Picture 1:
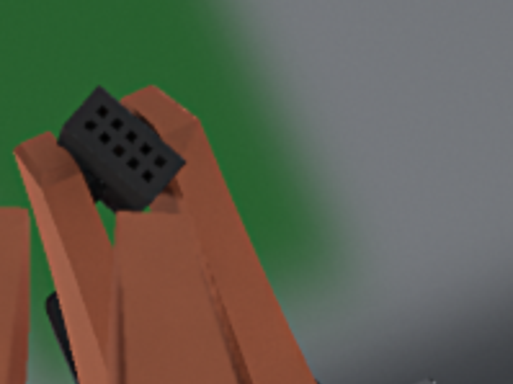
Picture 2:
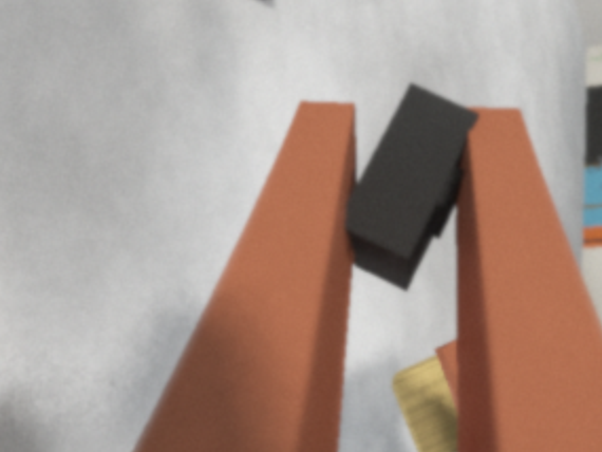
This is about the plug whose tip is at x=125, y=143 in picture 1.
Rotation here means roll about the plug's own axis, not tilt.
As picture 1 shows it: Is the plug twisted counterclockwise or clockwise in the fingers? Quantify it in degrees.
counterclockwise, 24°
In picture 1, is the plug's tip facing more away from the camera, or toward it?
toward
